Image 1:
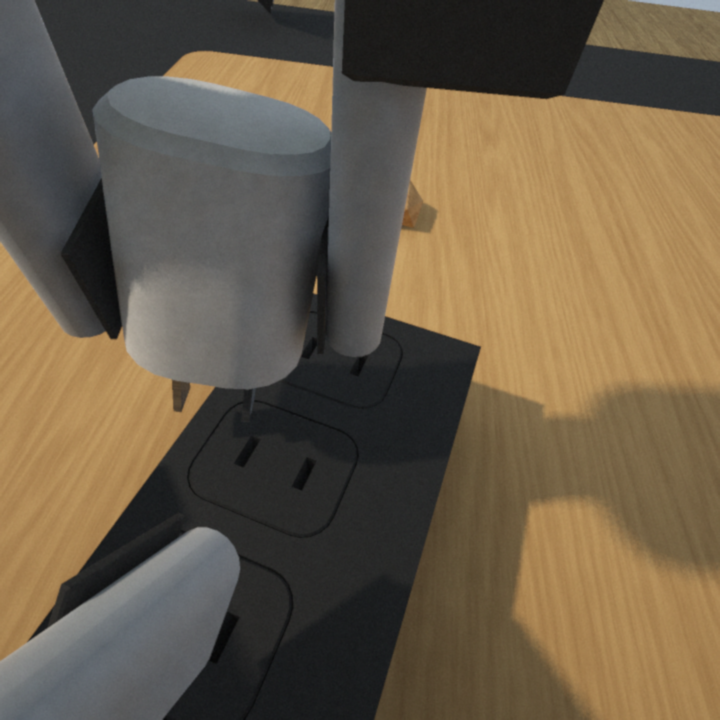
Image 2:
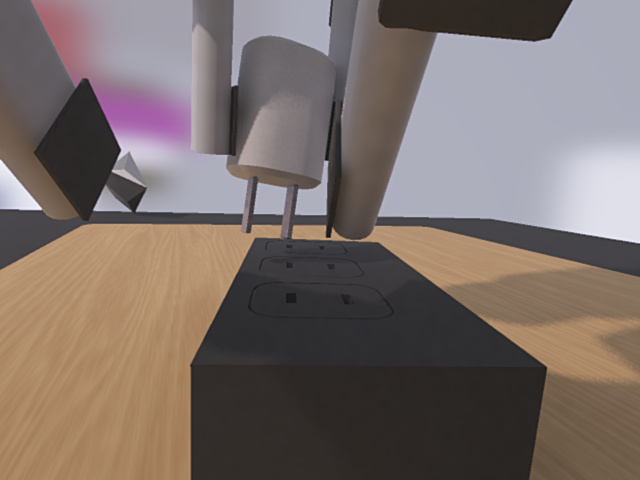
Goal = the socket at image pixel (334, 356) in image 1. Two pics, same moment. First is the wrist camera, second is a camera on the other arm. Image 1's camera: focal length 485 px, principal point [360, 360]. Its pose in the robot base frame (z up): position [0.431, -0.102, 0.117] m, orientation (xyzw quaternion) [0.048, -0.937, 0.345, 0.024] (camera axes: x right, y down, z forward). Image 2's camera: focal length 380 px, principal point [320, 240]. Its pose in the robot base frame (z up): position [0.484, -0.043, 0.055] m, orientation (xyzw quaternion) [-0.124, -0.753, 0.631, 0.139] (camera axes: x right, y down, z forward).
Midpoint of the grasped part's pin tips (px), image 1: [215, 405]
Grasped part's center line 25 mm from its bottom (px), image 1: [218, 305]
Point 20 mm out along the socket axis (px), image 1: [338, 294]
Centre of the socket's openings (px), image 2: [306, 247]
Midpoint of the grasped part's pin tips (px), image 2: [266, 235]
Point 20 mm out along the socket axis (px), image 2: [308, 194]
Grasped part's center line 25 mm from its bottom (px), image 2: [277, 154]
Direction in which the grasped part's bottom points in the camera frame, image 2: [-0.14, 0.99, 0.00]
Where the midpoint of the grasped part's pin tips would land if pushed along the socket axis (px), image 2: [265, 262]
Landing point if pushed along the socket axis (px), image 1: [221, 428]
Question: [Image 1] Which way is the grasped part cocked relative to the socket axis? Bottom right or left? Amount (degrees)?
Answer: 9° left
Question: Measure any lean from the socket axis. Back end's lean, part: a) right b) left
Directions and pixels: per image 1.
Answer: a
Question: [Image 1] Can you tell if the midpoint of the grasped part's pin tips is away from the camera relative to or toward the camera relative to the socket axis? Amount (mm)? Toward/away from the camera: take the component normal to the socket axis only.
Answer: 17.6 mm toward
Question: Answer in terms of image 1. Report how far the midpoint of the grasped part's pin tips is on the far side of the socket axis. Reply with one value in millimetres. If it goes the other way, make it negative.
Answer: -17.6
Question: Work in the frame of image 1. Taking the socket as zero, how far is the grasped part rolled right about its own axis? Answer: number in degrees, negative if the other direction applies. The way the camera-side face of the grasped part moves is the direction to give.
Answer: 19
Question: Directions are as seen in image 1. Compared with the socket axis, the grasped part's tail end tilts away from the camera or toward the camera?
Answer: Away
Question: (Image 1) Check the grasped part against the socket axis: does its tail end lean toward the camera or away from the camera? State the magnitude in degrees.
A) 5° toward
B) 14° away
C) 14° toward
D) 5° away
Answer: D
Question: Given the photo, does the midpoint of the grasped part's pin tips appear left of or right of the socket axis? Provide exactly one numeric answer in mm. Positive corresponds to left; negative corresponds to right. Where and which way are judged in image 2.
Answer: 13.6
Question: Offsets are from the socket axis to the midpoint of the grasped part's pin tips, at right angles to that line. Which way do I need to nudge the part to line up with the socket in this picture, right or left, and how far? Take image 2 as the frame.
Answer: Right, 13.6 mm
